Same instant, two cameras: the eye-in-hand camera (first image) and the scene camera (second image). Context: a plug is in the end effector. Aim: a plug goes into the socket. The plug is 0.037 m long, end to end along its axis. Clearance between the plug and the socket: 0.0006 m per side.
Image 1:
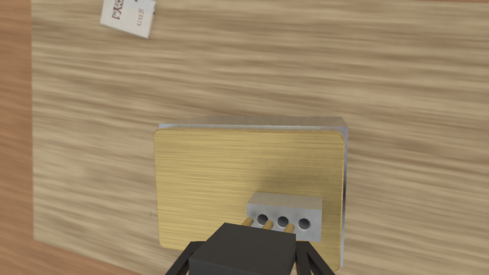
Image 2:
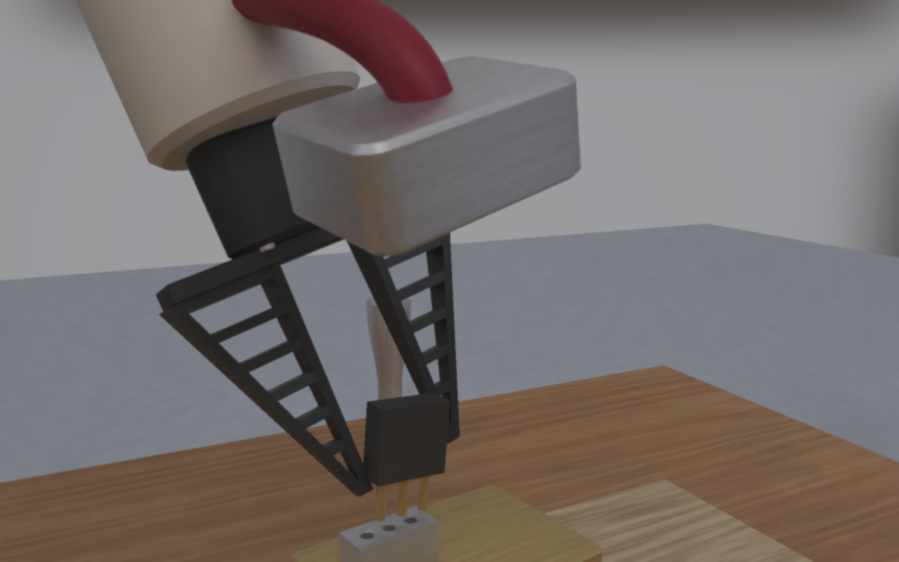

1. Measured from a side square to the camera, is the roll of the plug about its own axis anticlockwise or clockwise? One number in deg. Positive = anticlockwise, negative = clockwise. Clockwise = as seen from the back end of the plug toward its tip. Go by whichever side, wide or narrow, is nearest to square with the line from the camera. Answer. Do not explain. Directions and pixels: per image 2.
+35

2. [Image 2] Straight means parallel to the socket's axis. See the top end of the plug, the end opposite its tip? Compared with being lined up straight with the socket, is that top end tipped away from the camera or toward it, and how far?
Away from the camera, 4 degrees.

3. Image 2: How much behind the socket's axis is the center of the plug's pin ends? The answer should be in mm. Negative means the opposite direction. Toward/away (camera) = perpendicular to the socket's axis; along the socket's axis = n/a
+2.2

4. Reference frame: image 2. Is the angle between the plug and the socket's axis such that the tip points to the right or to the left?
left
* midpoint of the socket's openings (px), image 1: (282, 222)
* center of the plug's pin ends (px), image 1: (269, 223)
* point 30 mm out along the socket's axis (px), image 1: (267, 265)
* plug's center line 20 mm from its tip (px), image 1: (252, 250)
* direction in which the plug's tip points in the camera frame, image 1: [0.36, -0.15, 0.92]
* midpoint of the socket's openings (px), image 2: (389, 526)
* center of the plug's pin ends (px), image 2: (401, 514)
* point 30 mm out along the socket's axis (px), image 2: (388, 437)
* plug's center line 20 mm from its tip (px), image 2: (405, 453)
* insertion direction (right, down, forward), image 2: [0.00, 0.98, 0.21]
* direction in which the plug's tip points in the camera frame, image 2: [-0.07, 0.99, 0.14]
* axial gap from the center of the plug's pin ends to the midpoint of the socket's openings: 3.0 mm
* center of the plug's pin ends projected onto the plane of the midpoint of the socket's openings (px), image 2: (401, 522)
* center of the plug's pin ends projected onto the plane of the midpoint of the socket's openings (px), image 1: (271, 220)
